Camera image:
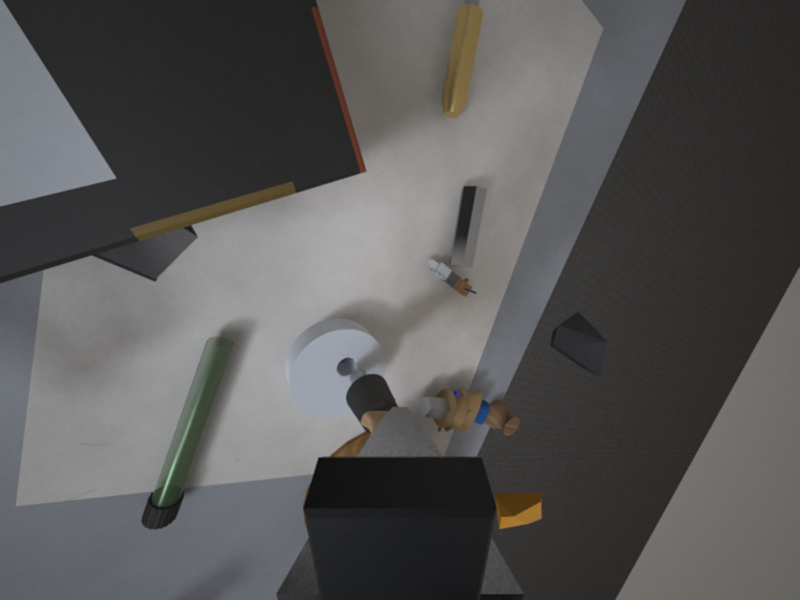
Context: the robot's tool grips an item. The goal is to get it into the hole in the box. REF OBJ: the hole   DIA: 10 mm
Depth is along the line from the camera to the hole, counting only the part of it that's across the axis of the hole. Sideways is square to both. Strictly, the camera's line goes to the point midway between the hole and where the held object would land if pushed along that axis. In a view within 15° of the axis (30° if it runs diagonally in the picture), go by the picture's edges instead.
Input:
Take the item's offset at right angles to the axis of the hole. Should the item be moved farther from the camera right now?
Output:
No
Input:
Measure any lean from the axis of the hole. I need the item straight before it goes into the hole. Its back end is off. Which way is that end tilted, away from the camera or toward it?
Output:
Away from the camera.
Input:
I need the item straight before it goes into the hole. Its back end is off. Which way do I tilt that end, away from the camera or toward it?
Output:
Toward the camera.
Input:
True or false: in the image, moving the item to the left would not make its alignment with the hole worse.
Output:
True
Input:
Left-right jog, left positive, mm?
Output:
2.0 mm
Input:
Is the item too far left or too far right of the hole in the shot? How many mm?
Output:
Right, 2.0 mm
